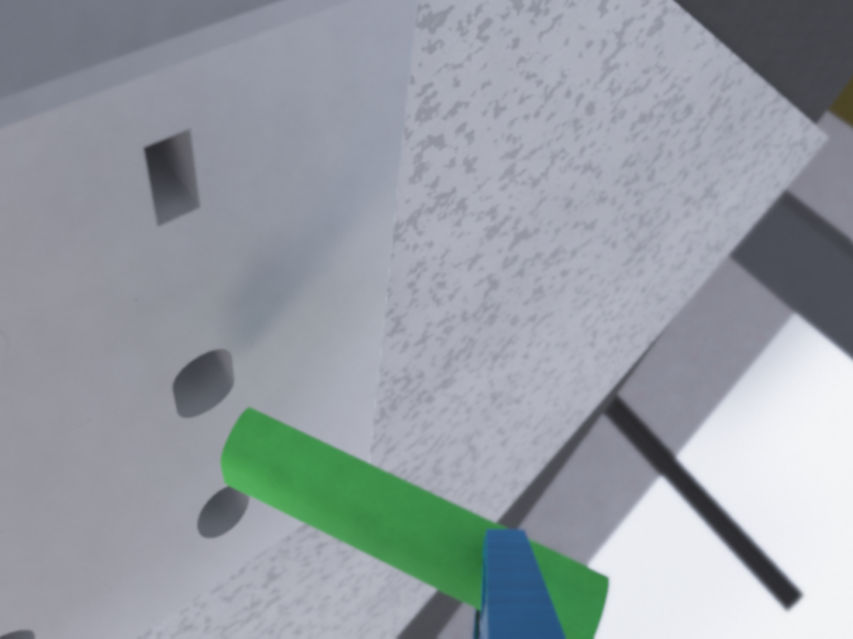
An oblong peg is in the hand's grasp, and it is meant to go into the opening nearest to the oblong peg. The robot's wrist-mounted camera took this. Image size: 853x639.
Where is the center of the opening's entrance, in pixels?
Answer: [204, 384]
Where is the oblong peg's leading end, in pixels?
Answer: [237, 445]
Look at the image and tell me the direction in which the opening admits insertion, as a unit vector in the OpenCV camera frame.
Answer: [-0.59, -0.58, 0.57]
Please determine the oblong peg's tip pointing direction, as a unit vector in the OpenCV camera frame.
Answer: [-0.91, -0.34, 0.22]
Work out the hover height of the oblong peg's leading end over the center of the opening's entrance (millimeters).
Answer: 9.3 mm
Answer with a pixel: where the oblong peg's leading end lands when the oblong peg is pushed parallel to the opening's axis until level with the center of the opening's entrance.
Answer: [201, 385]
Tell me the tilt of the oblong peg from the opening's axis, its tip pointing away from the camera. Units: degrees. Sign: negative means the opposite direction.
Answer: -8
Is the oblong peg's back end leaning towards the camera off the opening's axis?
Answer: no
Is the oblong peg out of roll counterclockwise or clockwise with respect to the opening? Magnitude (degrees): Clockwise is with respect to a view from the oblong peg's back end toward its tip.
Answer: counterclockwise, 4°
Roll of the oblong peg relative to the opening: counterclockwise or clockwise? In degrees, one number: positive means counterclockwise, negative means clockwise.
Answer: 4
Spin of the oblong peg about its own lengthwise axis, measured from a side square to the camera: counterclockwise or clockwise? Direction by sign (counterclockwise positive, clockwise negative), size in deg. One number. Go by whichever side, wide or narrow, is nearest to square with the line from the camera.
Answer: -17
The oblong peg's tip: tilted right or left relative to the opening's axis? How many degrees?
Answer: left, 30°
